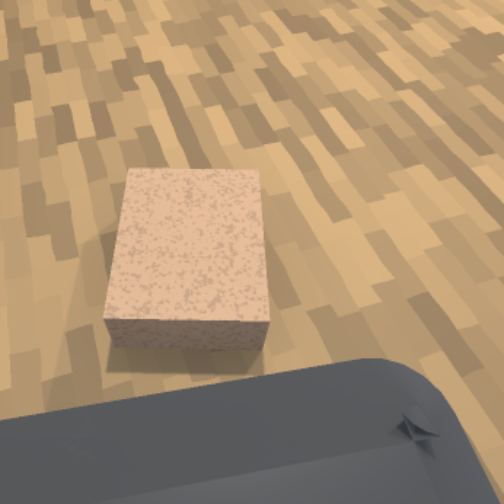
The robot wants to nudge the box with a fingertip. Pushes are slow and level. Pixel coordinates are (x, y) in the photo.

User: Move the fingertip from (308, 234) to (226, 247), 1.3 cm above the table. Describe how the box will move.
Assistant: It slides along with almost no turn.
